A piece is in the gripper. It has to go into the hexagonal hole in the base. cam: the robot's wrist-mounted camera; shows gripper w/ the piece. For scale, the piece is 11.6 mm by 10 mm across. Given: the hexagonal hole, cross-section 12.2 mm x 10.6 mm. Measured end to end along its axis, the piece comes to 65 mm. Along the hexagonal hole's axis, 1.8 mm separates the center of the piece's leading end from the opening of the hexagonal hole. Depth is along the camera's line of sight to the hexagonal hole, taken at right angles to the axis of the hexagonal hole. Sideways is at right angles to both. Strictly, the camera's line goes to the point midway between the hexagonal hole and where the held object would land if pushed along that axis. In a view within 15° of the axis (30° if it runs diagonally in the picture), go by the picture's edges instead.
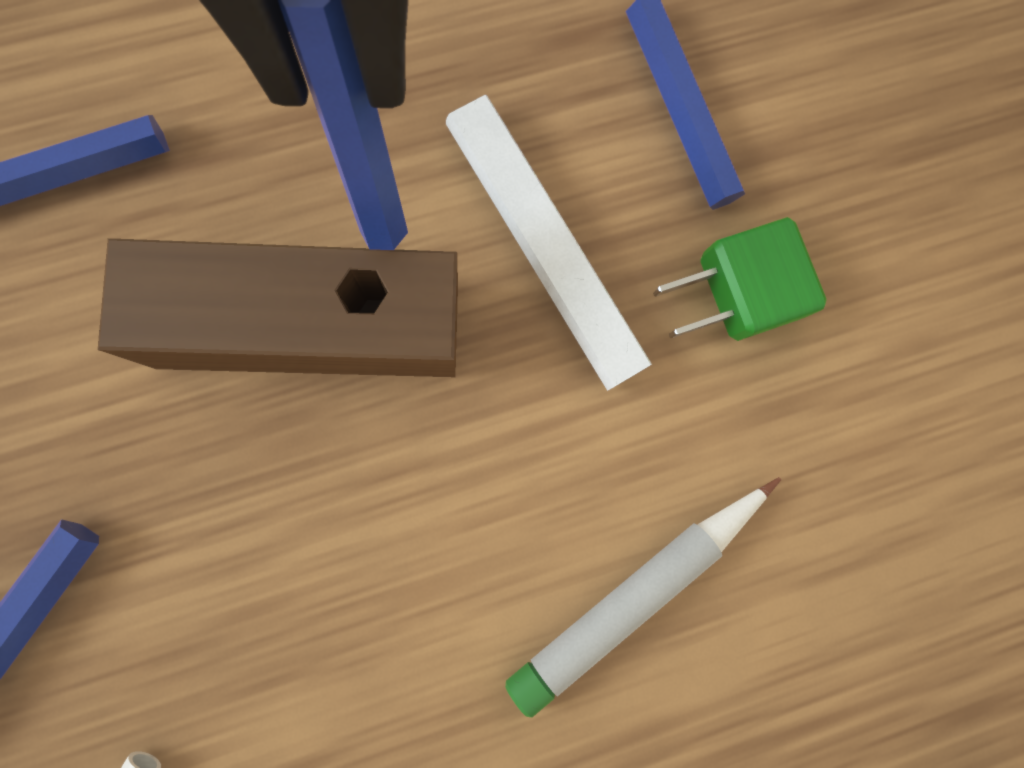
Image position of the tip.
(384,231)

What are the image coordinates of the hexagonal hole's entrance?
(361,291)

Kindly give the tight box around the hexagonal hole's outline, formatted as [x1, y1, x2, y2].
[337, 269, 386, 313]

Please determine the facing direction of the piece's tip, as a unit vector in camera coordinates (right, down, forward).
[0.01, 0.39, 0.92]

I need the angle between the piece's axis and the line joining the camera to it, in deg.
36.8

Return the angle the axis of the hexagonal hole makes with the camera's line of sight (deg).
16.4

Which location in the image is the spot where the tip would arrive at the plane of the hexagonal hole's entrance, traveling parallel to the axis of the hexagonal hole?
(384,234)

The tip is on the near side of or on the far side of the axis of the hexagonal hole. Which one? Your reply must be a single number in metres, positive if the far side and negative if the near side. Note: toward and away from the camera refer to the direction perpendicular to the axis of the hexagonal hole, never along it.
0.0108

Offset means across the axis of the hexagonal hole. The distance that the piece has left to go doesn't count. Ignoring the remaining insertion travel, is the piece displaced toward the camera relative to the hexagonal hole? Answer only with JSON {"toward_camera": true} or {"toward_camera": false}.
{"toward_camera": false}

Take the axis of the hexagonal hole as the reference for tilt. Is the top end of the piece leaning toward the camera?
No

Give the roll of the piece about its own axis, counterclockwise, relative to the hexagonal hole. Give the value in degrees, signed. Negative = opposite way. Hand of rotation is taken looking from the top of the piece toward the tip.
-1.7
